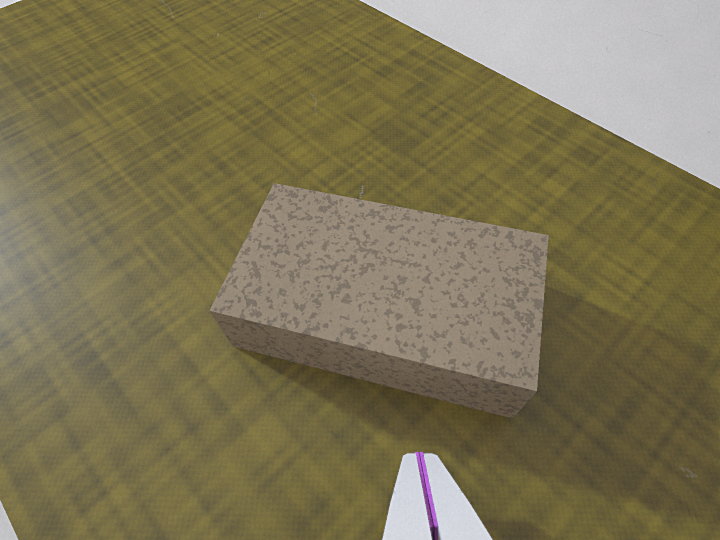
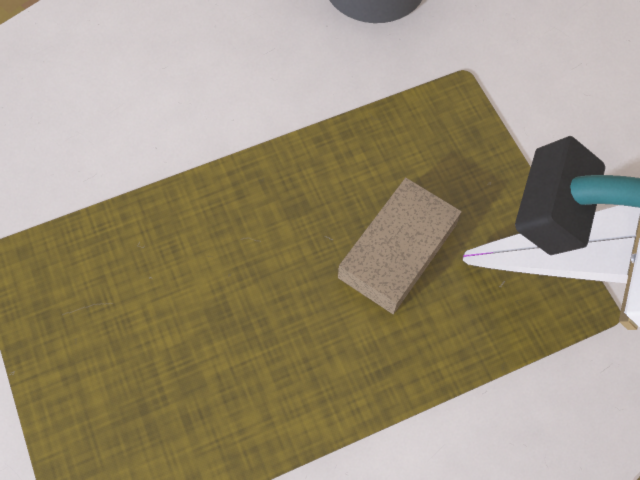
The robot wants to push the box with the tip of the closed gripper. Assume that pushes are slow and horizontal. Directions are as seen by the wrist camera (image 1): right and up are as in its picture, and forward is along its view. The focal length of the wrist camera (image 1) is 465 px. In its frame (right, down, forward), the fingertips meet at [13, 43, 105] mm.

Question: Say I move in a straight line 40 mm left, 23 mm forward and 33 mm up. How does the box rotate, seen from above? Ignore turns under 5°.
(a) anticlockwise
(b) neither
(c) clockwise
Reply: c
